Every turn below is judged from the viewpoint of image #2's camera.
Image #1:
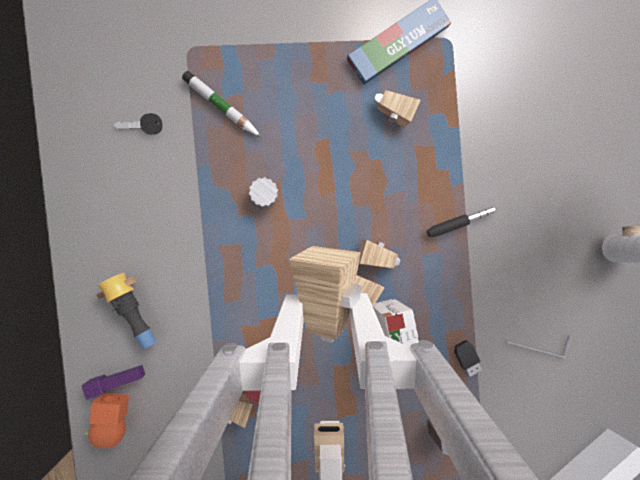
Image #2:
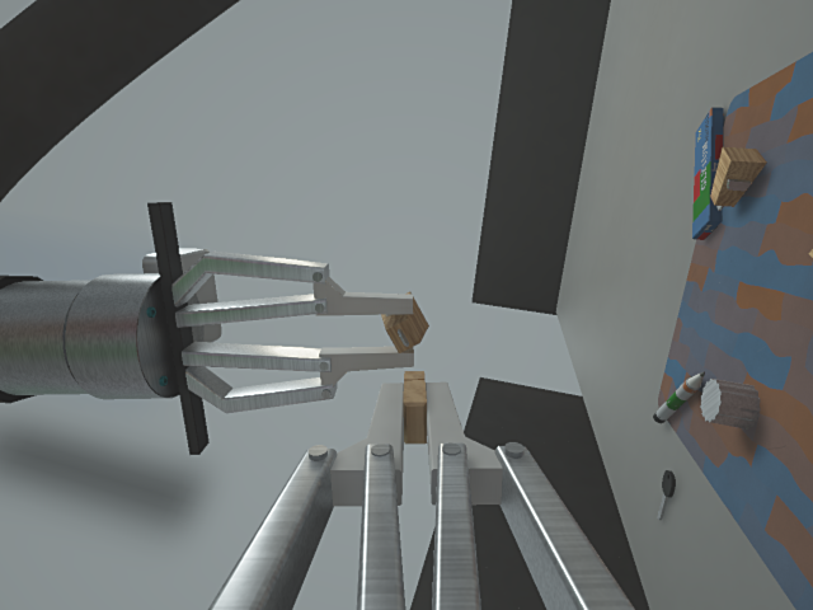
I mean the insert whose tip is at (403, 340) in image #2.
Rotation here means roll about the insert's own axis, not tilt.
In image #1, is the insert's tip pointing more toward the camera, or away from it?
away
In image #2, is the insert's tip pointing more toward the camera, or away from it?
toward
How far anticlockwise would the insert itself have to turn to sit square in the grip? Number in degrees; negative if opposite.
-27
